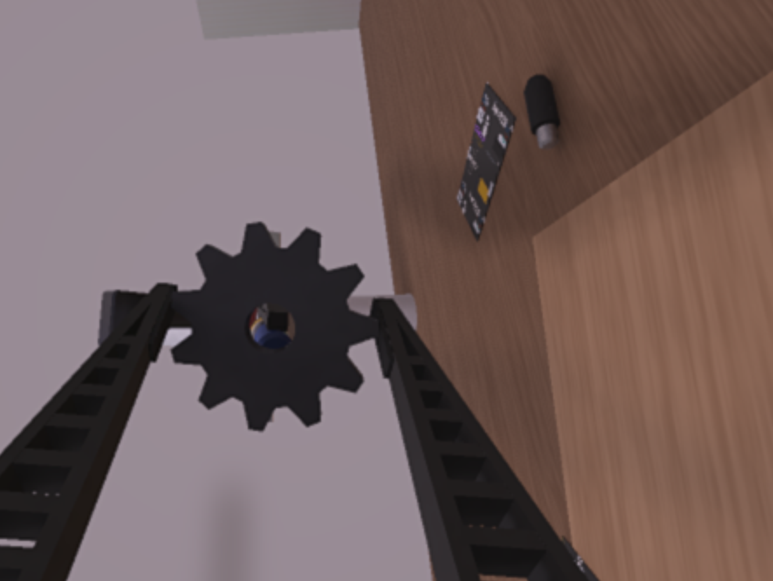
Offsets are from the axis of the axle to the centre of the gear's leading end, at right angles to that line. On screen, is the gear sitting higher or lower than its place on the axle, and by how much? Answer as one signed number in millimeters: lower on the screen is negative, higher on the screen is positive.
+9 mm
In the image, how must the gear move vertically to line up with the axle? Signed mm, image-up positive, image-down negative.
-9 mm
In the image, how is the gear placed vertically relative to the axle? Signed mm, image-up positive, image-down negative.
+9 mm
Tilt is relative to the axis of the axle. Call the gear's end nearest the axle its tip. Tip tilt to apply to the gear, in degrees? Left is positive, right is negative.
+10°
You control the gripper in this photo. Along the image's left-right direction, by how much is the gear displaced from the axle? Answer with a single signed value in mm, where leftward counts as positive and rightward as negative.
+1 mm
